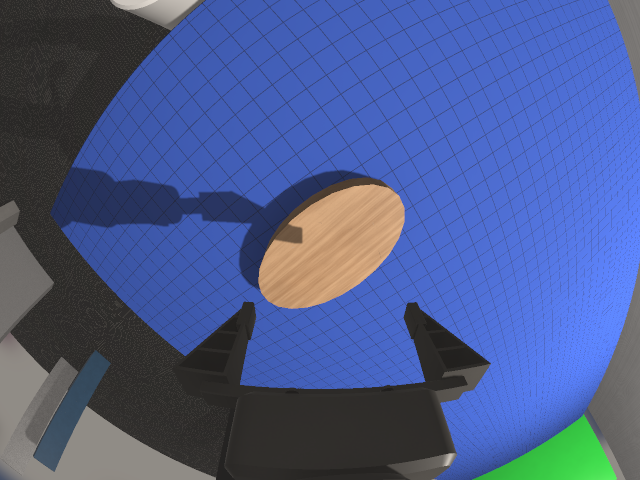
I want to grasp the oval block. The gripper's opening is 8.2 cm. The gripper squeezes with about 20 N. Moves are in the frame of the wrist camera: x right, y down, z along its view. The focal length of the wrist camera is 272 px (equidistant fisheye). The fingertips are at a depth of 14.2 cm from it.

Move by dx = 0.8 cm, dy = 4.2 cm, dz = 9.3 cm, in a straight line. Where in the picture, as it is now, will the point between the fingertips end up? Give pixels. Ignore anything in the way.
(335, 329)

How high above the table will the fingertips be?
2.5 cm

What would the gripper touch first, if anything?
Nothing

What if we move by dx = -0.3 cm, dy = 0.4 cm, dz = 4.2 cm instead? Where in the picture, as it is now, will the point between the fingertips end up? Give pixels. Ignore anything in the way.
(324, 302)

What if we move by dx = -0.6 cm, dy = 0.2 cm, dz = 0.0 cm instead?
(319, 314)

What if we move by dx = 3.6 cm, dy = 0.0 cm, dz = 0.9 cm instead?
(392, 306)

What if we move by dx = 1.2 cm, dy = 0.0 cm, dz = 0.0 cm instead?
(353, 311)

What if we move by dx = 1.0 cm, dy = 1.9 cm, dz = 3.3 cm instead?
(344, 325)

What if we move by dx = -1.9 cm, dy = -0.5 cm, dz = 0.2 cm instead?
(295, 302)

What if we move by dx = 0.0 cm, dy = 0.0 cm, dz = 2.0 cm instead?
(330, 303)
